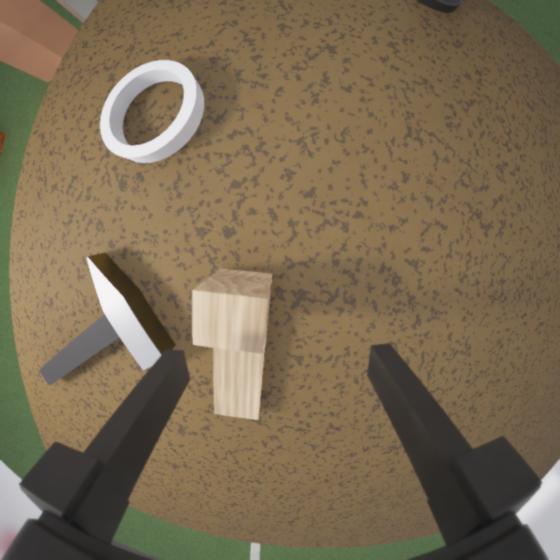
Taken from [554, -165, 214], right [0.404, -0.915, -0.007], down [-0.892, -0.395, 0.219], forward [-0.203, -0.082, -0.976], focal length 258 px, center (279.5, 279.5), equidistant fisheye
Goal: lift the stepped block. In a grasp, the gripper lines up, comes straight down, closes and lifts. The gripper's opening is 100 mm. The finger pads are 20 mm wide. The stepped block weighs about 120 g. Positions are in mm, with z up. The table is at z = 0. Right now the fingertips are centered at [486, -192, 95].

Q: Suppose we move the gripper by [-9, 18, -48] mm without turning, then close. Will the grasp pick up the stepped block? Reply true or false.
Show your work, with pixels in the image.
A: Open fingertips: [183, 330] and [320, 328]
Their height above the table: 47 mm
Way in: clear.
The fingers overlap it by 26 mm from their tips.
Width at the pads: 47 mm
Once gripped, the pads press on it about 5° from head-on.
Weight: about 120 g
Center of mass: [238, 335], 16 mm horizontally from the middle of where it's gripped
The pads can hold that.
Answer: true

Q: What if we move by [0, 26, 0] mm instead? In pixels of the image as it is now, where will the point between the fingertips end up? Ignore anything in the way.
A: [232, 347]

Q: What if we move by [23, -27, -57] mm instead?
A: [324, 311]
